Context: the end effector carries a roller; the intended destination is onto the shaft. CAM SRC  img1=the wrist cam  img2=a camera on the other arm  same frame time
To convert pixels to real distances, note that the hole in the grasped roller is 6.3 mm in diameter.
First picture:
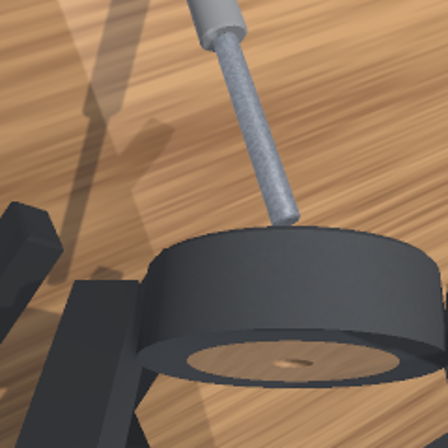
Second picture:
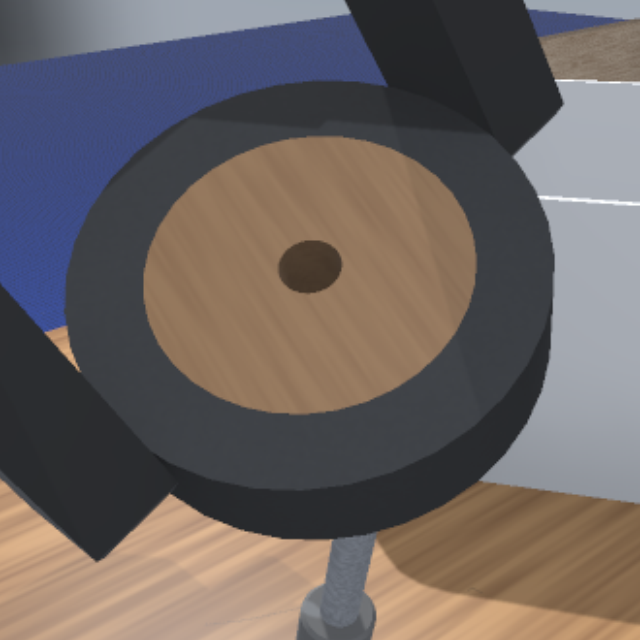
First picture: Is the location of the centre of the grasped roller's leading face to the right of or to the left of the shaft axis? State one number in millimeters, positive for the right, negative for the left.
-2
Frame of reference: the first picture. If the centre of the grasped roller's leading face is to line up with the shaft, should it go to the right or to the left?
Right
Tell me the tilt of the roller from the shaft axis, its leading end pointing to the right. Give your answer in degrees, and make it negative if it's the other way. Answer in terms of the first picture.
19.5
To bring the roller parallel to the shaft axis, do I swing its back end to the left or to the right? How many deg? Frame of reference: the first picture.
Right, 19.5°
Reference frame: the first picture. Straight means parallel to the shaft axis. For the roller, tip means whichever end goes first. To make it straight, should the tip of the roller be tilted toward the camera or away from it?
The tip should be tilted 3.0° toward the camera.
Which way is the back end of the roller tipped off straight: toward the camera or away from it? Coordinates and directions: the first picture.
The back end is tipped toward the camera.
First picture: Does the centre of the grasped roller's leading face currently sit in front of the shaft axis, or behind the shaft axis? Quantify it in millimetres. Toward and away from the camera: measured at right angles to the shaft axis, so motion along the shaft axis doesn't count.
In front, 7 mm
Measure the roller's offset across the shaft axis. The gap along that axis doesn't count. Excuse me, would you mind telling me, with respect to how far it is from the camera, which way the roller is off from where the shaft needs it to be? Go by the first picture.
Too near the camera
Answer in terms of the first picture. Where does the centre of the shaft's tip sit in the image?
(287, 223)
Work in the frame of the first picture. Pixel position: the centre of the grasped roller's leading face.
(293, 272)
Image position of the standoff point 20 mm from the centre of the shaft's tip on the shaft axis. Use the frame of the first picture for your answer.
(326, 339)
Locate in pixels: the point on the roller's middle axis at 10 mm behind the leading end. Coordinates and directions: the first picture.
(293, 340)
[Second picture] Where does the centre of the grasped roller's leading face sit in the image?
(329, 336)
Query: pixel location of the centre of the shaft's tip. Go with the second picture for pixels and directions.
(378, 420)
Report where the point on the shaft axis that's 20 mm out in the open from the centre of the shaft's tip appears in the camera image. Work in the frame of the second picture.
(404, 292)
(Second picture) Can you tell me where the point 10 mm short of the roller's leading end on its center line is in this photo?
(315, 284)
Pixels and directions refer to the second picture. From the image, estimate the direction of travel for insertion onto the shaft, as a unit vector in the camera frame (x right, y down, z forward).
[-0.21, 0.63, 0.75]
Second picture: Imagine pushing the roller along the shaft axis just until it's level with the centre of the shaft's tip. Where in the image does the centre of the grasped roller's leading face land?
(321, 397)
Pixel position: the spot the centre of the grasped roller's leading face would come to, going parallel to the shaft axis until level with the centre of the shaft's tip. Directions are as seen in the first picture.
(274, 215)
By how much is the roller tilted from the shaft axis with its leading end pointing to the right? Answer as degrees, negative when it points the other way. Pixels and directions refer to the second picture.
12.1
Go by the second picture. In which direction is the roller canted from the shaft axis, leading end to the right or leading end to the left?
Right
